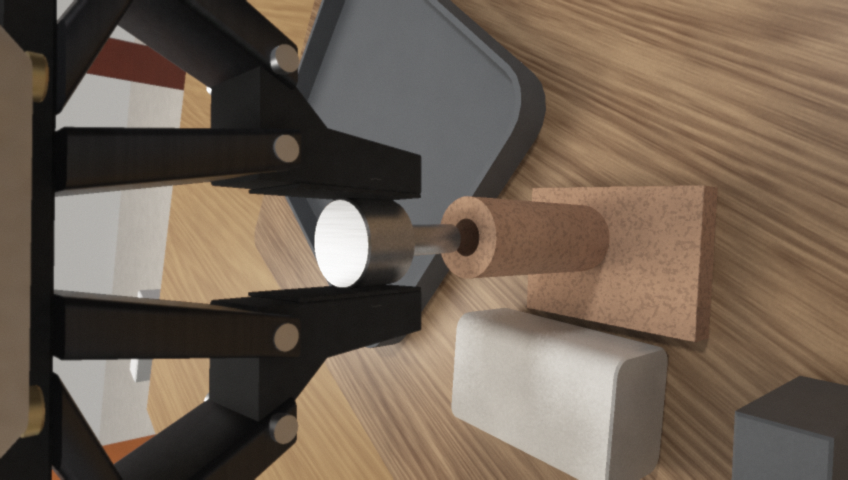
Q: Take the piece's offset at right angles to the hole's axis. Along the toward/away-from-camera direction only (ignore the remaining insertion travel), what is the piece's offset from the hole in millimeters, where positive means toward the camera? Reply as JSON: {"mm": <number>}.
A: {"mm": -4.2}
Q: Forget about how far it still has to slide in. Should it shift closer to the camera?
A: Yes
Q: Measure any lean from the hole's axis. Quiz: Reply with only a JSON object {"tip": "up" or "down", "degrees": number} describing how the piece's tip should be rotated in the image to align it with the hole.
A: {"tip": "down", "degrees": 2}
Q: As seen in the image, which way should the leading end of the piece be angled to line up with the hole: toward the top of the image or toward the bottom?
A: bottom
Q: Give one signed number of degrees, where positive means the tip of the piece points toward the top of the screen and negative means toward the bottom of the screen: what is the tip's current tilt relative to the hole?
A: 2
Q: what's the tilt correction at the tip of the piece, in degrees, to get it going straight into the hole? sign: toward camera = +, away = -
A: +6°
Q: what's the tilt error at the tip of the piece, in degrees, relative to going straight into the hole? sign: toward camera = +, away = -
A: -6°
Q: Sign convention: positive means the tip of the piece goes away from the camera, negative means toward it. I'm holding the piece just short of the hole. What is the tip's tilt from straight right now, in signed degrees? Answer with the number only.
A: 6
